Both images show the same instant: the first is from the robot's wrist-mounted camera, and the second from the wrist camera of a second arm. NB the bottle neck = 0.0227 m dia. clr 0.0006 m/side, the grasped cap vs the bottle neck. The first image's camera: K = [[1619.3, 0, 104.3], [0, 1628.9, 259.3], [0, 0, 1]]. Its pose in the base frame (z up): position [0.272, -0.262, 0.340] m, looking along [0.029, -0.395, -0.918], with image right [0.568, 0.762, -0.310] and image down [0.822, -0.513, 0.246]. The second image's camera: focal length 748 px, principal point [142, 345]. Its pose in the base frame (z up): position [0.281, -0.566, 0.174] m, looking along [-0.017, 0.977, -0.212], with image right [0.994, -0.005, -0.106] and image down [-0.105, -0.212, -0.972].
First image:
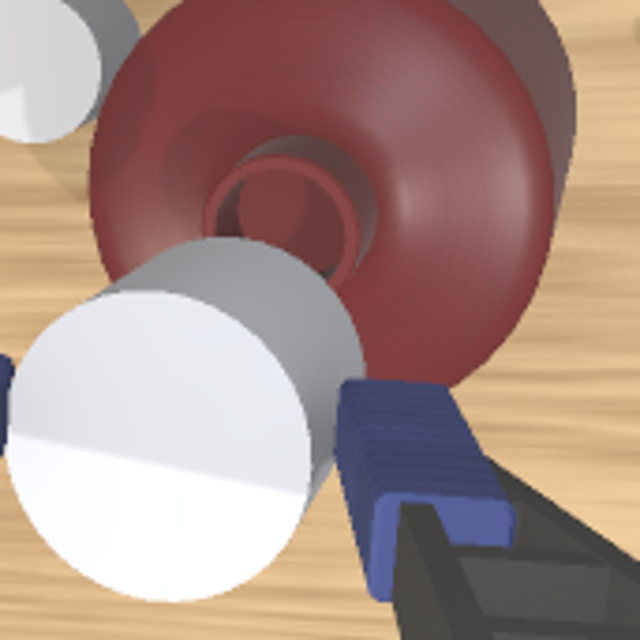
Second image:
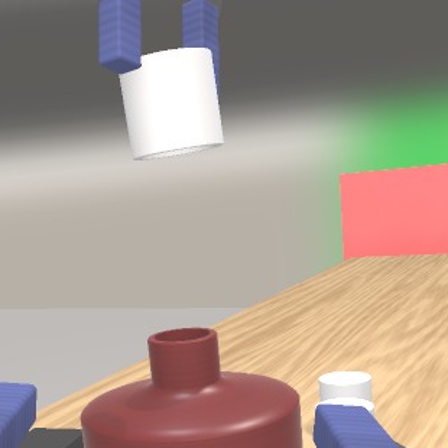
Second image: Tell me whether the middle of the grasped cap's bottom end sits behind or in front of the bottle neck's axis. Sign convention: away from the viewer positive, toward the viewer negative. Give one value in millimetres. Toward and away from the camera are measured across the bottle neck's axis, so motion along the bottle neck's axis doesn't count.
+5.5
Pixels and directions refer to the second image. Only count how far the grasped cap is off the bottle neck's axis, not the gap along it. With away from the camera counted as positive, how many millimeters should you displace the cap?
-5.5 mm
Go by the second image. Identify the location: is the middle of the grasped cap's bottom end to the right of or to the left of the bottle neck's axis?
Right
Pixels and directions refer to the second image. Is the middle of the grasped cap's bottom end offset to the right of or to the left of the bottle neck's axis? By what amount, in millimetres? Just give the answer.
4.3 mm right
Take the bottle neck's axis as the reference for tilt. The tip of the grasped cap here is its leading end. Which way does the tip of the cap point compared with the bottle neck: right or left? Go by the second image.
Right
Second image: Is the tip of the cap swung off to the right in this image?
Yes.
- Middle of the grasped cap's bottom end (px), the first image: [229, 371]
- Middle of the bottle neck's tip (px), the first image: [279, 235]
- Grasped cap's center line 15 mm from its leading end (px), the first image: [191, 409]
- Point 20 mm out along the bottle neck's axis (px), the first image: [246, 271]
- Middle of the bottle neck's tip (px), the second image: [182, 334]
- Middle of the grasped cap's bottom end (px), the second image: [178, 152]
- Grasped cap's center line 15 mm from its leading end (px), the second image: [170, 103]
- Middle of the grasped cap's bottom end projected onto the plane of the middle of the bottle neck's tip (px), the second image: [194, 330]
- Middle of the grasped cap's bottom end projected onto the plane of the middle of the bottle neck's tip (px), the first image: [328, 242]
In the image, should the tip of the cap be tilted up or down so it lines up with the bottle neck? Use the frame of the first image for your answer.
up
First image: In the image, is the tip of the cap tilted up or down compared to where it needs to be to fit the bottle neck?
down
